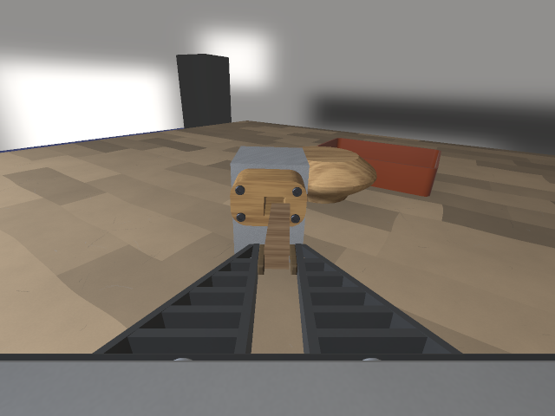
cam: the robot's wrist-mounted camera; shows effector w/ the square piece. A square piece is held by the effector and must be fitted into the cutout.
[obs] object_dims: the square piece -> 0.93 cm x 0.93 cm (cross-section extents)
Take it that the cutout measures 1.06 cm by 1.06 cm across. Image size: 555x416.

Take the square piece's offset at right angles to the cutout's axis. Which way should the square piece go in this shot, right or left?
It should go left.

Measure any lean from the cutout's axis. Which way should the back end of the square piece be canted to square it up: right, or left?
It should be canted right.
